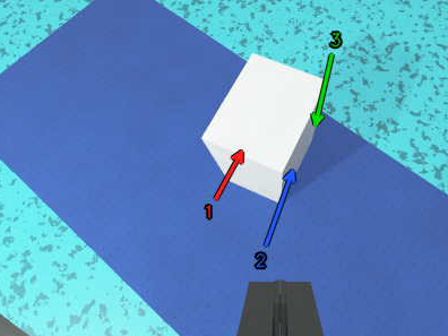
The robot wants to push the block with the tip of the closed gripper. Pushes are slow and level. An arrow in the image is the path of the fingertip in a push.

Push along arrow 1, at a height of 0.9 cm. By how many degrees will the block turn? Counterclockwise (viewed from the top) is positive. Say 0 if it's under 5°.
-28
